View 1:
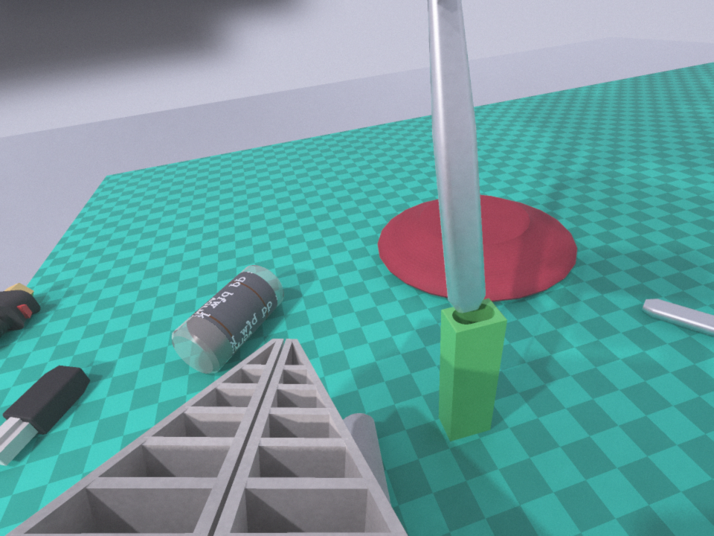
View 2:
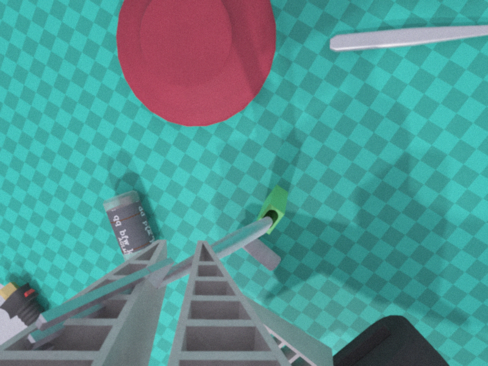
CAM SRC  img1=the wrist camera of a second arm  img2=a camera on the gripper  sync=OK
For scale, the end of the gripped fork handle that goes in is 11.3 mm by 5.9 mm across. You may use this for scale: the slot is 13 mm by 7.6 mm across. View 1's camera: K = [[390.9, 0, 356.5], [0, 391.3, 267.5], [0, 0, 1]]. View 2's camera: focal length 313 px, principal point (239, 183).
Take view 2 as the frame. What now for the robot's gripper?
Tilt the gripped fork handle's back end 14 deg right and 5 deg away from the camera, pivoting on its leading end. Move the gripped fork handle 2.2 mm towards the camera. Then push it straight in.

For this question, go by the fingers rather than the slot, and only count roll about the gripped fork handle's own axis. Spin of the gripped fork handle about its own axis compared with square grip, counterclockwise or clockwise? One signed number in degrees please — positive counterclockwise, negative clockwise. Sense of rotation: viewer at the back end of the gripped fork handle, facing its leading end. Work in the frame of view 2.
-35
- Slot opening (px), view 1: (473, 313)
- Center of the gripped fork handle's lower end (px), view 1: (467, 308)
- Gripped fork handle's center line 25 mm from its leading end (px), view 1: (461, 228)
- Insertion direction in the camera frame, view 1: [0.10, 0.82, 0.57]
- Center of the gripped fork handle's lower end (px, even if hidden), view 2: (267, 224)
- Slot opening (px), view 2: (269, 219)
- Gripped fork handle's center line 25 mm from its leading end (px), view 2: (251, 232)
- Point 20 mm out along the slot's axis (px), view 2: (265, 230)
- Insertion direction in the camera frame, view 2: [0.19, -0.20, 0.96]
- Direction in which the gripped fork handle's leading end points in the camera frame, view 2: [0.40, -0.05, 0.92]
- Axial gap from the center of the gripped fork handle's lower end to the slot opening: 2.9 mm
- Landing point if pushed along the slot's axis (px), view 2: (267, 222)
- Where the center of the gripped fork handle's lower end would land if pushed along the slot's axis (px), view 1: (467, 316)
